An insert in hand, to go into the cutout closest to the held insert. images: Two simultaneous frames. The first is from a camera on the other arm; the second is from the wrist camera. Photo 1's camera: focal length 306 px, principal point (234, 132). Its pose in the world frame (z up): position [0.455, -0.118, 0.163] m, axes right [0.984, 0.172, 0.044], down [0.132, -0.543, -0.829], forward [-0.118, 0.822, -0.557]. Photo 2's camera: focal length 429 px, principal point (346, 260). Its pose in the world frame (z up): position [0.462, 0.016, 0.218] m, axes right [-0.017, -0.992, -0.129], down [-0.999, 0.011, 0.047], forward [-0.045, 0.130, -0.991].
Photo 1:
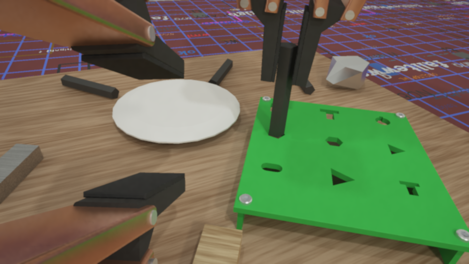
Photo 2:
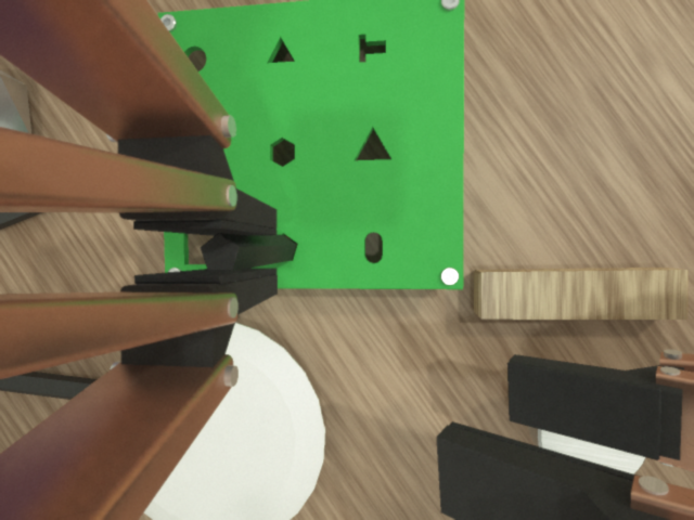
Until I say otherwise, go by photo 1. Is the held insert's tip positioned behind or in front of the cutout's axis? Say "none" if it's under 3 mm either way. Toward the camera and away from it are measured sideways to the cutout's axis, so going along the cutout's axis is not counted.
none
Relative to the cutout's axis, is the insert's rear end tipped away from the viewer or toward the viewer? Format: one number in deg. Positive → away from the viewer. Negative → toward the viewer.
0
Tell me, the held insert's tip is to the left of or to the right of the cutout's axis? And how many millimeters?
0.2 mm left
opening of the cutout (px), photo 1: (276, 133)
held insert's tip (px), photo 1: (275, 133)
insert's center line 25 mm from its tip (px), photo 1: (280, 101)
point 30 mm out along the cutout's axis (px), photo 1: (281, 95)
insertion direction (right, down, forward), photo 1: [-0.04, 0.83, 0.56]
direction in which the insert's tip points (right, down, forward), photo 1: [-0.04, 0.83, 0.56]
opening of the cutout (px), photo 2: (283, 248)
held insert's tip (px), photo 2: (283, 249)
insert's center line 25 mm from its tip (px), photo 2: (264, 250)
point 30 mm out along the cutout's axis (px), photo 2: (260, 250)
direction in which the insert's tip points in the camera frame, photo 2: [0.13, -0.05, 0.99]
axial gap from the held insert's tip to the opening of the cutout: 0.2 mm
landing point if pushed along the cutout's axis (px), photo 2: (283, 249)
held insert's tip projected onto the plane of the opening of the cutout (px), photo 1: (275, 133)
